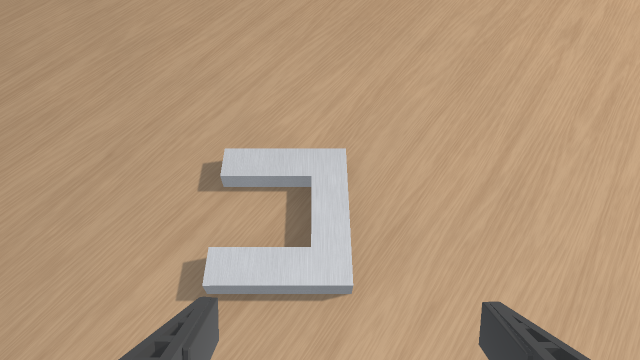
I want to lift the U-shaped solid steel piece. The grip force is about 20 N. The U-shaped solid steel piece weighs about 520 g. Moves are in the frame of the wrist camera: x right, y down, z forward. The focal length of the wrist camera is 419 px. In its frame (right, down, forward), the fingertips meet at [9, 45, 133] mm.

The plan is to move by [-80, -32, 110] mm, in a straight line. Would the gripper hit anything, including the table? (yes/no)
no
